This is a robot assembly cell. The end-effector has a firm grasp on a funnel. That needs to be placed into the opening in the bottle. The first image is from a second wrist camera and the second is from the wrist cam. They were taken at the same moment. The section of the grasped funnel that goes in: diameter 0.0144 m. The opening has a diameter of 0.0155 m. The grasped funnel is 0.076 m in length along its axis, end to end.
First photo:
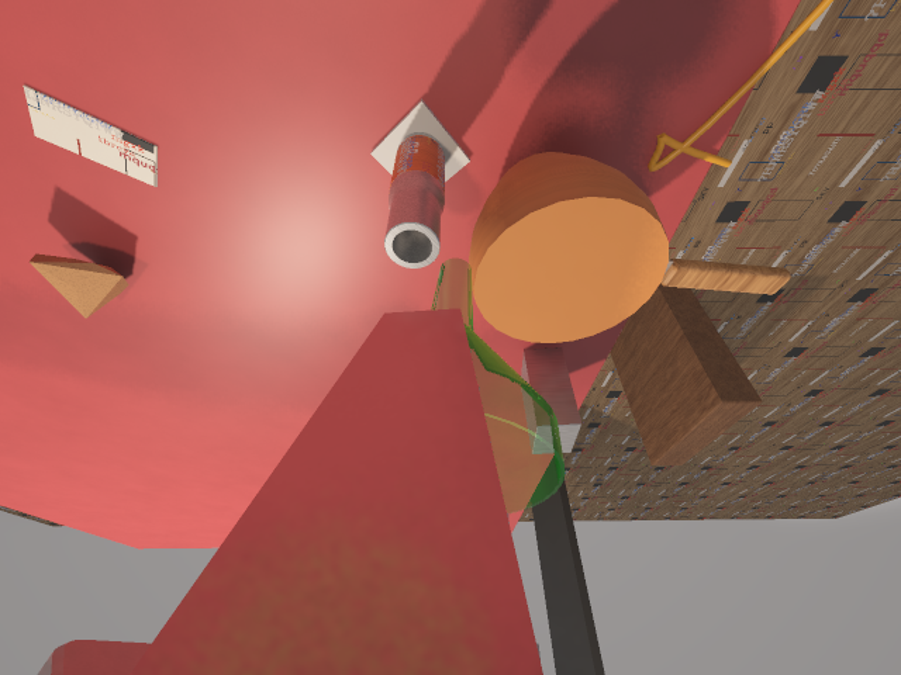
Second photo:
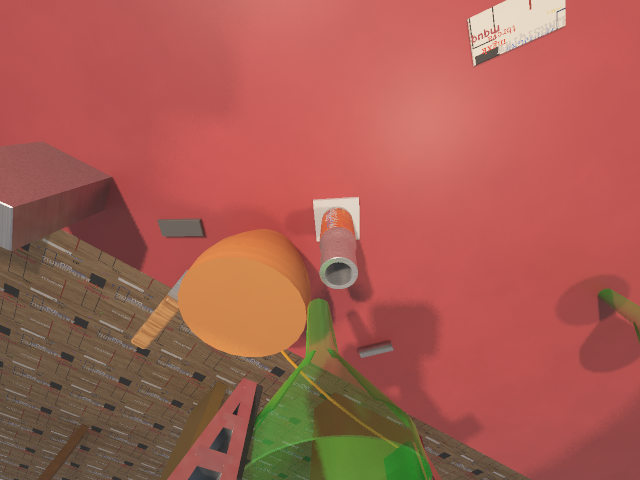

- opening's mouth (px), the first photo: [412, 247]
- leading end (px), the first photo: [455, 271]
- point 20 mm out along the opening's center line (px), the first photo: [409, 281]
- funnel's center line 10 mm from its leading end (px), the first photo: [454, 288]
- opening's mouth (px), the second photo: [338, 274]
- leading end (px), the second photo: [318, 307]
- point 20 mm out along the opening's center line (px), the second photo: [339, 297]
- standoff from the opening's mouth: 13 mm
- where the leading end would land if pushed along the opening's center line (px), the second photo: [319, 291]
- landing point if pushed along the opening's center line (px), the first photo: [455, 249]

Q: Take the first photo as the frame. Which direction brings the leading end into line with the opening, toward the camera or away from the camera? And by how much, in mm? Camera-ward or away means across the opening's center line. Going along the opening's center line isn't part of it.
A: 0 mm

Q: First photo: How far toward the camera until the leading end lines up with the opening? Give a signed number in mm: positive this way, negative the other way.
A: 0

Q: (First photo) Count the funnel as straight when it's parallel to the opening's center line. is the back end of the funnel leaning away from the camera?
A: no

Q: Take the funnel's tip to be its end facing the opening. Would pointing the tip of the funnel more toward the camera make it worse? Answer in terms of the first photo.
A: No

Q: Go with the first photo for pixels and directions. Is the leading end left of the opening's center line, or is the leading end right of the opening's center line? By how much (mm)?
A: right, 17 mm
